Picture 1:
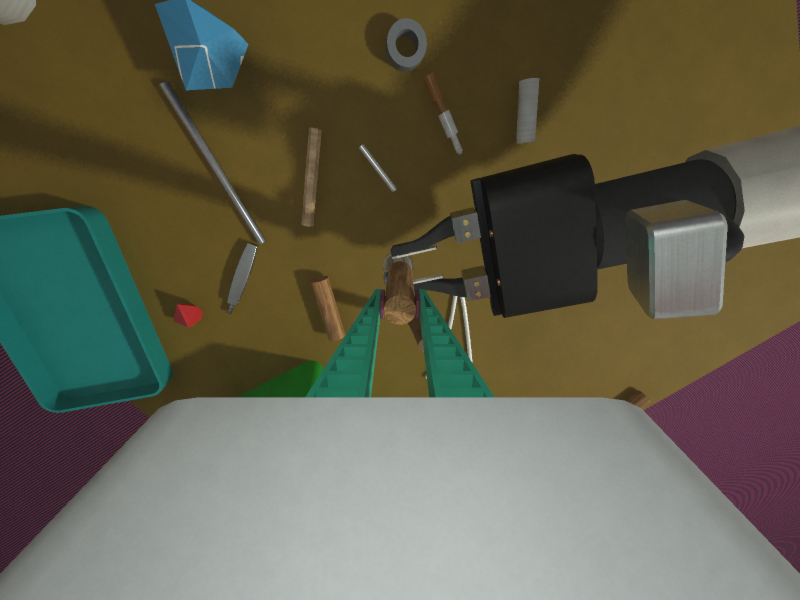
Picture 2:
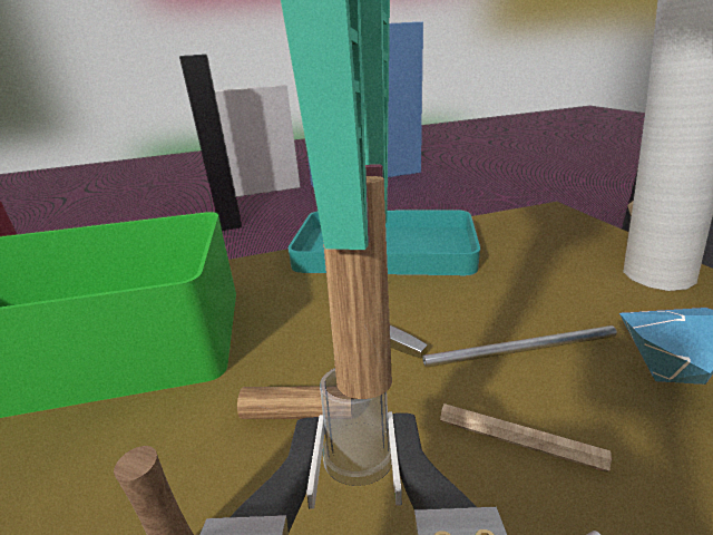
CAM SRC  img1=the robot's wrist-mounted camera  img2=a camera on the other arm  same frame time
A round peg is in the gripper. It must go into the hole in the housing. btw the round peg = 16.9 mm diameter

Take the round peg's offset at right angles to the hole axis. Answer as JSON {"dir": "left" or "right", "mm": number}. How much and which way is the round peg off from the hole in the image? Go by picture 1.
{"dir": "right", "mm": 1.2}

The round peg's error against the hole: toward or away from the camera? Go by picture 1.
Toward

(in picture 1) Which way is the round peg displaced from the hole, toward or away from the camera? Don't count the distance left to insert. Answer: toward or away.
toward
